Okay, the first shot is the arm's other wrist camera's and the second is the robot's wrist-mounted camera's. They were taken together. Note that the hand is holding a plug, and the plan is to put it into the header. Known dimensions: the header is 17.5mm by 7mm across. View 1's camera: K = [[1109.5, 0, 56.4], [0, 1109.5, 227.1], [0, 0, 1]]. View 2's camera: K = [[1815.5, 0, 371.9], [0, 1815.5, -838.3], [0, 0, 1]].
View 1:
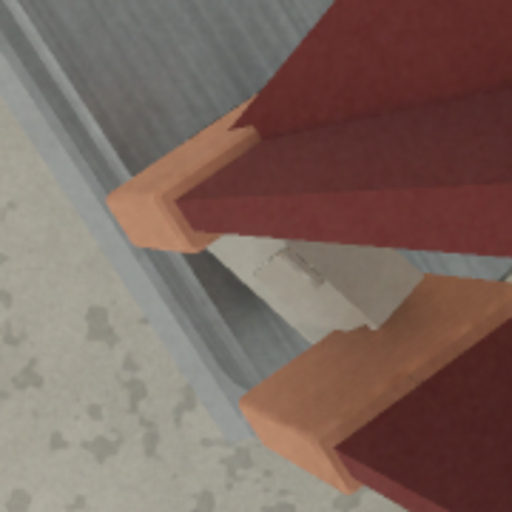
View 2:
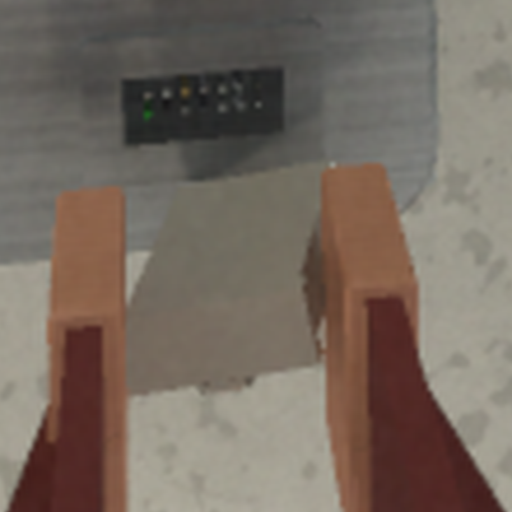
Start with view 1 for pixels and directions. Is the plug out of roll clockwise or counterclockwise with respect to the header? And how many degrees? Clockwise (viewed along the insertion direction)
12° counterclockwise
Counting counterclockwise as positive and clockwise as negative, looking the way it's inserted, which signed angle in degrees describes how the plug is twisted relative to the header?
12°
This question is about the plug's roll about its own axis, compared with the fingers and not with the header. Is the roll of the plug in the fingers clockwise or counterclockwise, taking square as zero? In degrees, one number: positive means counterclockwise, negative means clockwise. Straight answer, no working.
12
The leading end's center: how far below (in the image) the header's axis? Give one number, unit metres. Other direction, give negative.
0.0096
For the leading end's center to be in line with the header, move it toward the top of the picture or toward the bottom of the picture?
Up
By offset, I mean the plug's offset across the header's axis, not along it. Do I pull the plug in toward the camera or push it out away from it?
Push it out away from the camera, 3.0 mm.
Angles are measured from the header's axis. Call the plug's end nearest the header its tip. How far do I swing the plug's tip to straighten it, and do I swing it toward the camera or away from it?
9°, toward the camera
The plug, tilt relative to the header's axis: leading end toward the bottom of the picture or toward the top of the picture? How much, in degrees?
12° down
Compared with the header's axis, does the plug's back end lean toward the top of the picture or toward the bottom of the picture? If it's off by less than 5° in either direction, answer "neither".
Up
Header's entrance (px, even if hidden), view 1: (289, 197)
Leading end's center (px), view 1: (275, 276)
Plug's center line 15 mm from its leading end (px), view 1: (305, 254)
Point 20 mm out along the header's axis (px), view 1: (358, 195)
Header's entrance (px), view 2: (203, 106)
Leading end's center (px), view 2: (262, 202)
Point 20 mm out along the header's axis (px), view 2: (212, 202)
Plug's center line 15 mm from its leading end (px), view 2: (235, 282)
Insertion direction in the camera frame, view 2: [-0.13, 0.05, 0.99]
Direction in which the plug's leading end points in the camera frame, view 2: [0.12, 0.05, 0.99]
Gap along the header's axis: 0.0049 m
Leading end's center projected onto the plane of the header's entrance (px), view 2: (259, 179)
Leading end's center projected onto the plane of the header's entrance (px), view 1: (261, 274)
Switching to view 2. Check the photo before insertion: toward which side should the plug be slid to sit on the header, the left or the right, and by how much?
The left, 5.0 mm
